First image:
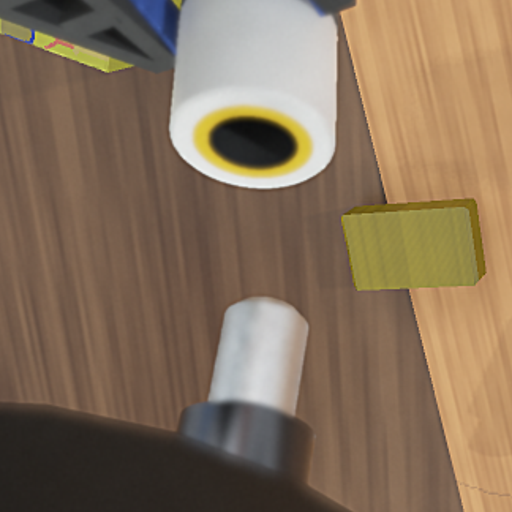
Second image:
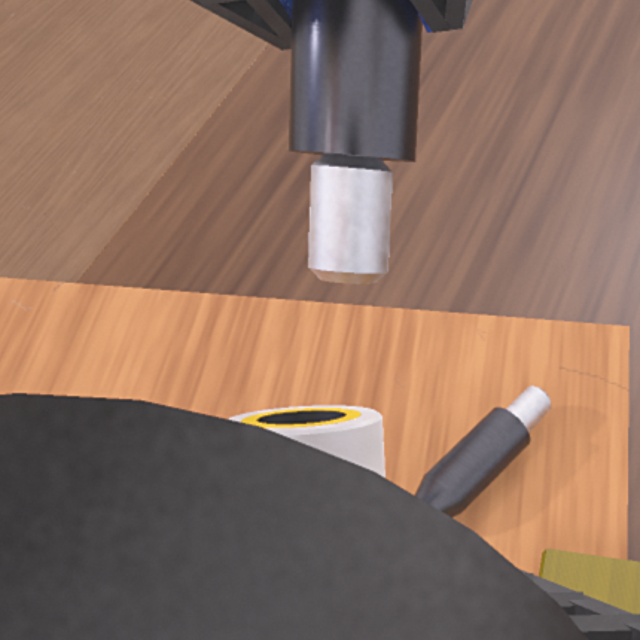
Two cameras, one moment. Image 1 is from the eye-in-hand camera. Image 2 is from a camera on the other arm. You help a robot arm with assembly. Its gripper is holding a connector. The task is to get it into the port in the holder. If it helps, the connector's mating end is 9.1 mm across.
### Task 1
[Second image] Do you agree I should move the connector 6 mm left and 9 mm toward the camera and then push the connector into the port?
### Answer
Not yet. Swing the connector's back end 5° left and 4° away from the camera, pivoting on its tip. Then make that move, and push it straight in.
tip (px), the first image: (269, 310)
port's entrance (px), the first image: (253, 143)
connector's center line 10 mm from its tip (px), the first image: (254, 393)
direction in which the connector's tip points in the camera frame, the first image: [0.08, -0.92, 0.38]
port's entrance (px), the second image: (301, 417)
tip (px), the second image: (348, 280)
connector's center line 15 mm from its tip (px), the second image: (353, 147)
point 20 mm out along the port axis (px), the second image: (289, 229)
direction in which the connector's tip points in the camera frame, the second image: [-0.08, 0.97, 0.21]
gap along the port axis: 14 mm
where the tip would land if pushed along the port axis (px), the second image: (355, 402)
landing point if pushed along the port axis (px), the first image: (273, 201)
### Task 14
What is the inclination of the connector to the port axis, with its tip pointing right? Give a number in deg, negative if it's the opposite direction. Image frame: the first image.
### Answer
7
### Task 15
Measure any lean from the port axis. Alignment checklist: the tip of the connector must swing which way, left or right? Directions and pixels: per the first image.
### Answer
left
